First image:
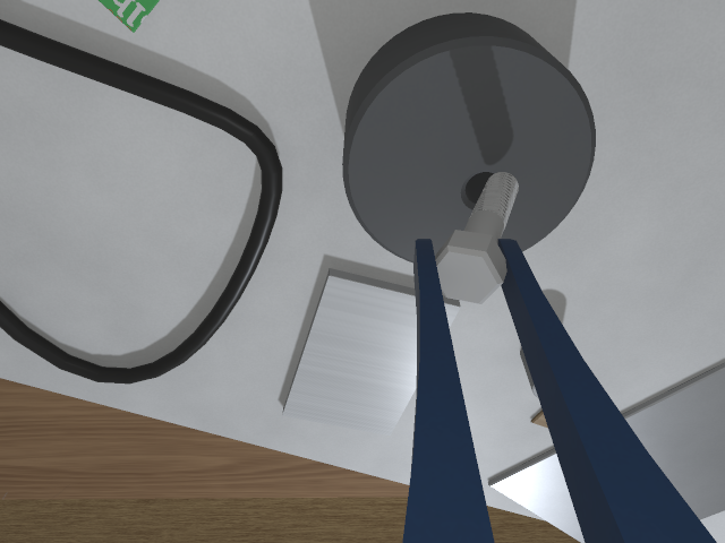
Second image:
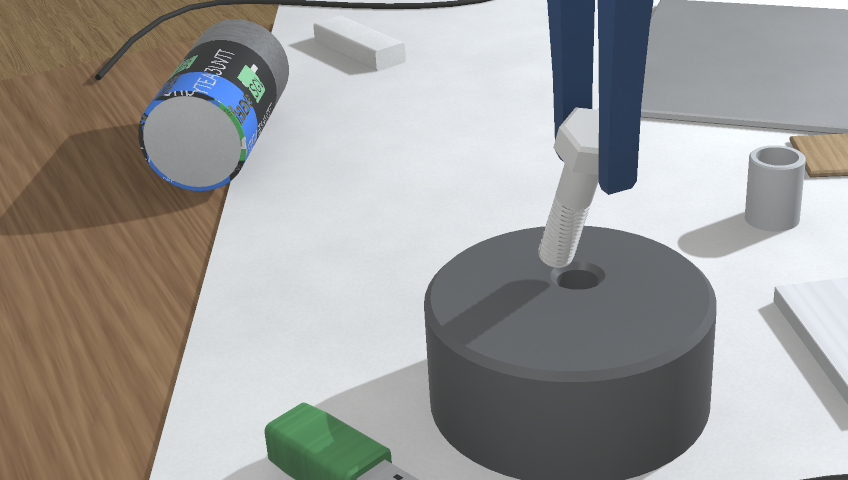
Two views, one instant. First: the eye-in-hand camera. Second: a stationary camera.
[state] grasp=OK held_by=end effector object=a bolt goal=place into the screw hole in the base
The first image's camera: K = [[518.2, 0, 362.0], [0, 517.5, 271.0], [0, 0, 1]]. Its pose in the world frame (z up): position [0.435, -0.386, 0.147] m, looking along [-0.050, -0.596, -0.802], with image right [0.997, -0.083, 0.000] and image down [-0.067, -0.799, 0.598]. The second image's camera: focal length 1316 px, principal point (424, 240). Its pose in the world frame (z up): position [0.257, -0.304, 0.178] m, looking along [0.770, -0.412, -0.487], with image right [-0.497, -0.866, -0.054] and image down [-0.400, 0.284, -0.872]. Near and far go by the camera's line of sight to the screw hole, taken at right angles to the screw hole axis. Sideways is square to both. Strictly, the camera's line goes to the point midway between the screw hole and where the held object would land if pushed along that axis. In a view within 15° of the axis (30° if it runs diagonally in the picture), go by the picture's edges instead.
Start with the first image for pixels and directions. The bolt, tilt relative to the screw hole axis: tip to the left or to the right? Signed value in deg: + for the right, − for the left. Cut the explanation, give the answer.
+20

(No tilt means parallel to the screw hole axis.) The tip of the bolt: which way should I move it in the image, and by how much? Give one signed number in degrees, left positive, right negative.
20°

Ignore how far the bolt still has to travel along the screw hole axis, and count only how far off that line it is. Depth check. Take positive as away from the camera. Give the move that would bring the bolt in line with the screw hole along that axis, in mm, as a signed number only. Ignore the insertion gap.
+2.1

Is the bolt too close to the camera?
Yes.

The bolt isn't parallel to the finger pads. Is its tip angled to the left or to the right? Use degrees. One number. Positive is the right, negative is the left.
+23

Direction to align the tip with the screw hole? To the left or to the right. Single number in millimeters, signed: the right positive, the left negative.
-4.5

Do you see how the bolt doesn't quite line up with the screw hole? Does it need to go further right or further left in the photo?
It needs to go further left.
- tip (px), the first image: (502, 186)
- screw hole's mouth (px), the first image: (484, 191)
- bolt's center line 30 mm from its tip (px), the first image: (474, 251)
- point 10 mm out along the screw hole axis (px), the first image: (492, 210)
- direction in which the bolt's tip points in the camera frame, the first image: [0.38, -0.57, 0.73]
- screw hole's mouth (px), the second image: (577, 275)
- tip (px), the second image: (555, 255)
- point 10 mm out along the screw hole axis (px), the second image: (577, 235)
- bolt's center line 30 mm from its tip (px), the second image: (585, 160)
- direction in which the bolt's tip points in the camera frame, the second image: [-0.13, 0.65, 0.75]
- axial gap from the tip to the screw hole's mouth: 4.9 mm
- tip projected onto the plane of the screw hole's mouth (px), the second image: (555, 274)
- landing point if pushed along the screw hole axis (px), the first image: (498, 177)
